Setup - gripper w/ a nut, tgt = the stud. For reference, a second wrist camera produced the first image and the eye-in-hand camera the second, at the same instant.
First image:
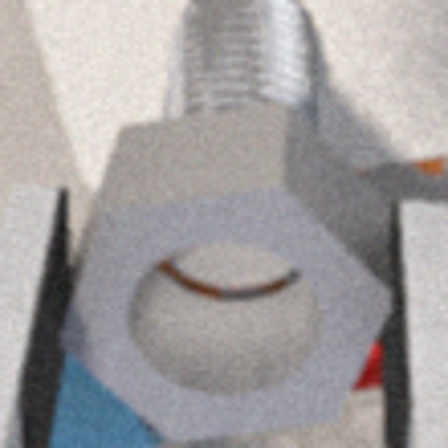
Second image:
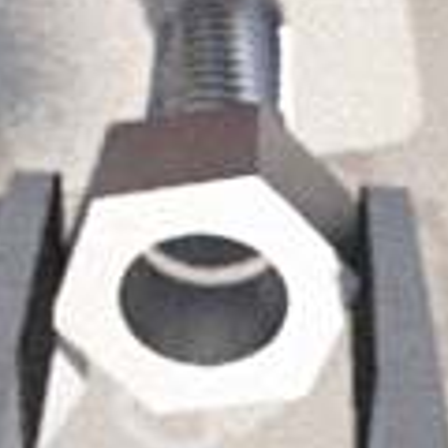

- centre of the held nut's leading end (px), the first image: (231, 229)
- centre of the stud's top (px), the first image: (232, 224)
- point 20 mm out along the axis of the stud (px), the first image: (225, 333)
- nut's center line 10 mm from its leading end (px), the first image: (227, 282)
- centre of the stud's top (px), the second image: (209, 212)
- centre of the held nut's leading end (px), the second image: (210, 217)
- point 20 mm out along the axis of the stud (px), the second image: (201, 312)
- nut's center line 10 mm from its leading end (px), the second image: (206, 265)
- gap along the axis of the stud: 1.1 mm
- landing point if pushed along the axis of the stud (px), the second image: (210, 212)
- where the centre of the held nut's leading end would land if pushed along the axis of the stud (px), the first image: (231, 224)

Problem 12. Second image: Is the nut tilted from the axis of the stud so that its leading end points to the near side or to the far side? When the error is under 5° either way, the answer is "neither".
neither

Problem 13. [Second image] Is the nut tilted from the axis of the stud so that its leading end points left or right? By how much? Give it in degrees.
0°
